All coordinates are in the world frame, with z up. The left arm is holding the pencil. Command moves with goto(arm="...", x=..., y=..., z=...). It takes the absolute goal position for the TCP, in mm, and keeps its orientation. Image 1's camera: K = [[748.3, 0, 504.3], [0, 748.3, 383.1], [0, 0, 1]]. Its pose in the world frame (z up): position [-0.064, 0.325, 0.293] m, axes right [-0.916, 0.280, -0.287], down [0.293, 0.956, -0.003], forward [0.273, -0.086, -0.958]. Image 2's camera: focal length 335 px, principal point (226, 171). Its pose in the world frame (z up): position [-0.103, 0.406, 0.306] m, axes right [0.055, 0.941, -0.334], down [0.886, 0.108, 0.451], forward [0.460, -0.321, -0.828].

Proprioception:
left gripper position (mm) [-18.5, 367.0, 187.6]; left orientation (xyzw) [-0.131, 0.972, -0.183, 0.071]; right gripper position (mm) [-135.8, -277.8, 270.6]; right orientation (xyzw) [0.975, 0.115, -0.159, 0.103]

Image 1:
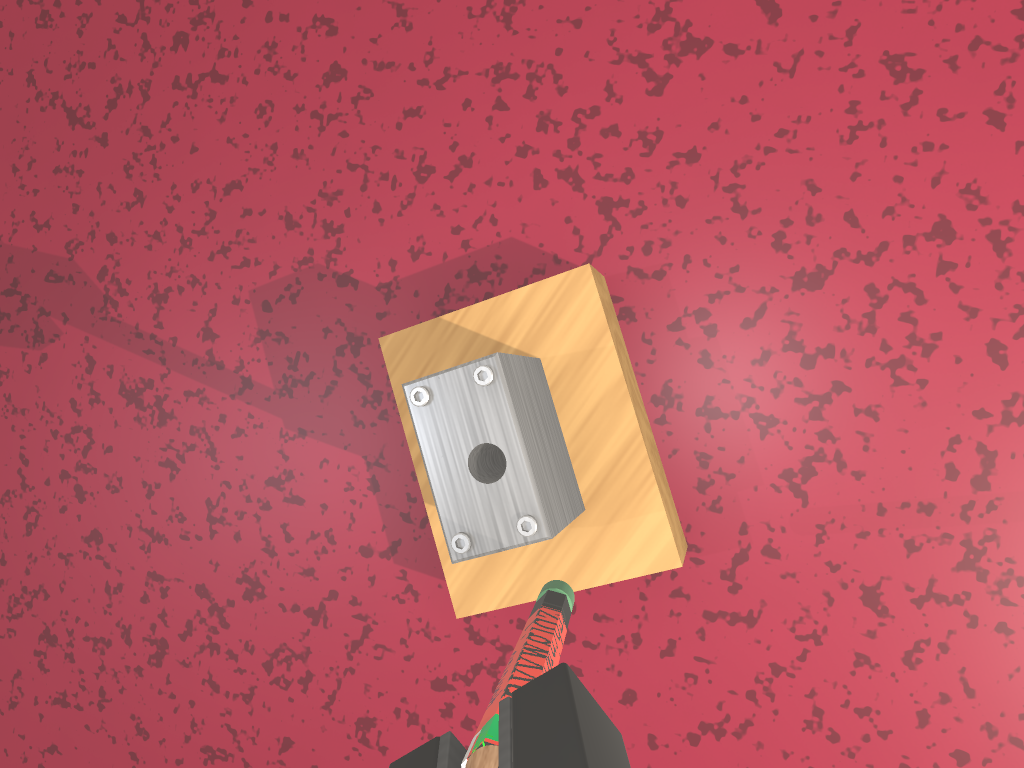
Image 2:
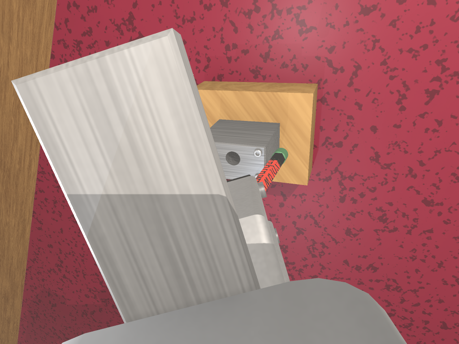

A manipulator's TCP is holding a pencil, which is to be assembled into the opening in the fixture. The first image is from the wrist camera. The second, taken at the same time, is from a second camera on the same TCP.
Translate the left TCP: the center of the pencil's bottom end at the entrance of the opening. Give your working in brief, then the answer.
Now at [-18.5, 367.0, 187.6]
Move by [12.0, -39.4, -9.4]
x: -18.5 + 12.0 = -6.5
y: 367.0 - 39.4 = 327.6
z: 187.6 - 9.4 = 178.2
So: goto(arm="left", x=-6.5, y=327.6, z=178.2)
